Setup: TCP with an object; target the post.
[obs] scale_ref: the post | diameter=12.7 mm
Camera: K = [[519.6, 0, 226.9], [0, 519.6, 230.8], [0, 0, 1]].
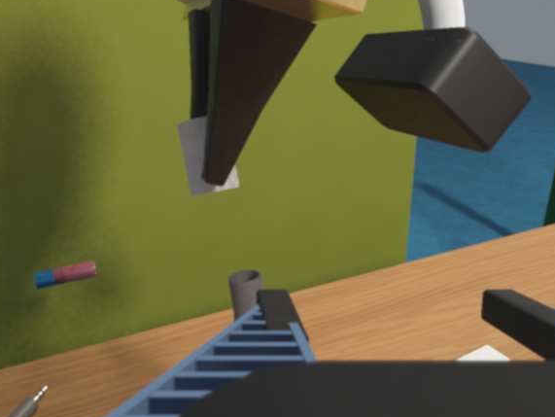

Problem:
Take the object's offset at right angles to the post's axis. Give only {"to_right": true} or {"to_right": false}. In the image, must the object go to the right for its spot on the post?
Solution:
{"to_right": true}
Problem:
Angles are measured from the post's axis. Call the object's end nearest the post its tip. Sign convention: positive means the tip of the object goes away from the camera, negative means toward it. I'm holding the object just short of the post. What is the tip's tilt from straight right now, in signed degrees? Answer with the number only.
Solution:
-11.2
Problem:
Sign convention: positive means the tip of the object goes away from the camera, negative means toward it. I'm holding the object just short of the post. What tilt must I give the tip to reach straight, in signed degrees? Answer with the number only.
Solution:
11.2
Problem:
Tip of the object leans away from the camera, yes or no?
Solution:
No
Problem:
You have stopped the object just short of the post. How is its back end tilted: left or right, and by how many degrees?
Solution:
Left, 1.9°
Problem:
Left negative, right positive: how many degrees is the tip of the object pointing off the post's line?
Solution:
1.9°
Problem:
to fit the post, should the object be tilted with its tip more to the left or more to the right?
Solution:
left
